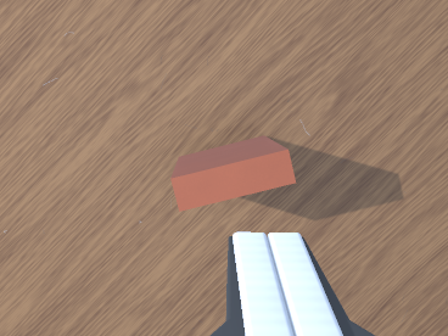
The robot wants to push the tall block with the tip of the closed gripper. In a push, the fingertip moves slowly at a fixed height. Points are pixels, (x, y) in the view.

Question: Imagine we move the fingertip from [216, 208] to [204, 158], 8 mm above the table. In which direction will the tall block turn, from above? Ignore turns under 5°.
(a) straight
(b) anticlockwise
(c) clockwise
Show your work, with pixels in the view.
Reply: In the view, it goes mostly up.
The center of mass is at [228, 167]. Projected to the push's height, it's at [225, 160].
The push's line passes left of the center of mass.
Pushing up, left of the center of mass, turns it clockwise.
Answer: c
